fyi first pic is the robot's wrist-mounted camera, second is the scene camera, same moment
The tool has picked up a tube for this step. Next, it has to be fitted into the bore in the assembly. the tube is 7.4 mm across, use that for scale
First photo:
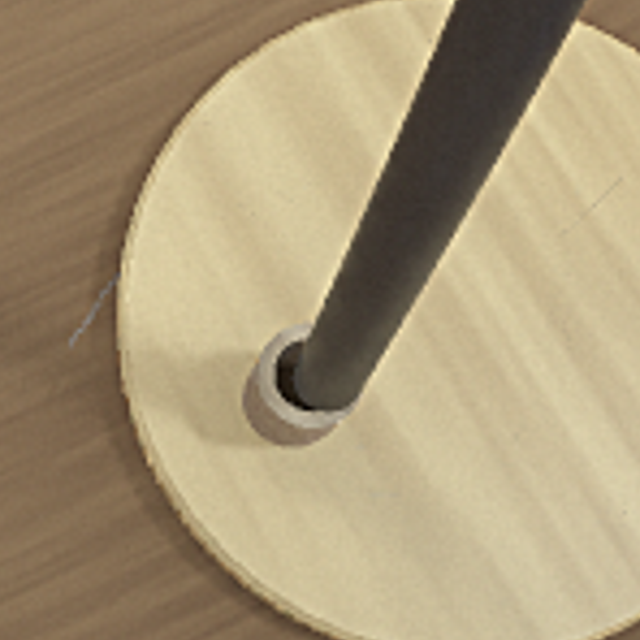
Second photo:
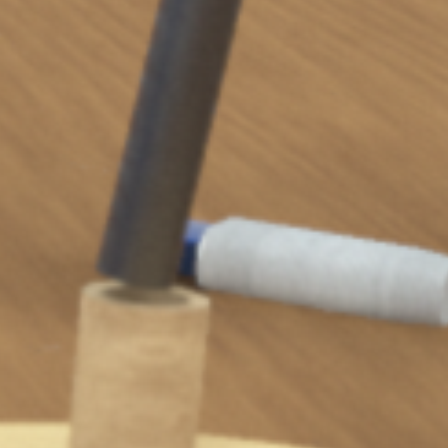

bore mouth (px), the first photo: [311, 374]
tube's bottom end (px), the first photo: [327, 379]
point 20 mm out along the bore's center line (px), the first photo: [342, 336]
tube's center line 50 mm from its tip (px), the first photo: [441, 159]
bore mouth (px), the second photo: [145, 296]
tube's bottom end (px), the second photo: [134, 276]
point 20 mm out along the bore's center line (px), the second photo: [166, 80]
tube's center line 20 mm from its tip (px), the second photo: [184, 67]
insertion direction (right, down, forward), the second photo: [-0.09, 0.99, 0.07]
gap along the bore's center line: 2.0 mm
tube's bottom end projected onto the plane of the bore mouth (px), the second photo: [132, 297]
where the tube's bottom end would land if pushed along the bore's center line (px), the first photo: [324, 383]
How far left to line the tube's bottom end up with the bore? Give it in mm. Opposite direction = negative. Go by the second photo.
-1.2
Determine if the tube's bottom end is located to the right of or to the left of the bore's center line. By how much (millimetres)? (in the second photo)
left, 1.2 mm
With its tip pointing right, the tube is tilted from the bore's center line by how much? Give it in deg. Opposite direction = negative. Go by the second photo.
-8
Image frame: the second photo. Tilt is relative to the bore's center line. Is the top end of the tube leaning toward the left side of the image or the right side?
Right side
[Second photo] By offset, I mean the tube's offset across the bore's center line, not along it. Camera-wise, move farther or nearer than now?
Farther
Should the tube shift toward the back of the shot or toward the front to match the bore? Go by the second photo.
Toward the back
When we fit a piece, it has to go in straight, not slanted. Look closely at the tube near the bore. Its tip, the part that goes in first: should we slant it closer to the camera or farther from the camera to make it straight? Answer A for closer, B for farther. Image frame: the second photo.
A
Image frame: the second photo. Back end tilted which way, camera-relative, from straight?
Toward the camera.
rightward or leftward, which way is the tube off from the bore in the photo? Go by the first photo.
rightward
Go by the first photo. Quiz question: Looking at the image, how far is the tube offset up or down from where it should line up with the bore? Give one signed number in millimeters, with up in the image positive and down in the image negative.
-0.9 mm
